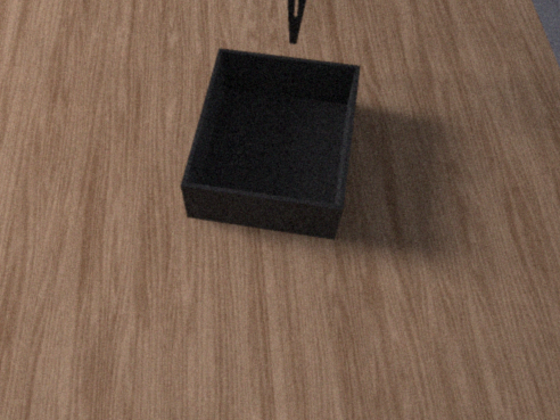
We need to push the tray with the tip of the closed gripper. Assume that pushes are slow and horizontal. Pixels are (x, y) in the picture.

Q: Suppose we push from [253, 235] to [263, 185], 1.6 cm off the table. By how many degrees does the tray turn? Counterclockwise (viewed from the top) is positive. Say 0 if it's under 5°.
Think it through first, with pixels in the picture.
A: In the picture, it goes mostly up.
The center of mass is at [274, 146].
The push's line passes through the center of mass.
Pushing up, through the center of mass, slides it with almost no turn.
Answer: 0
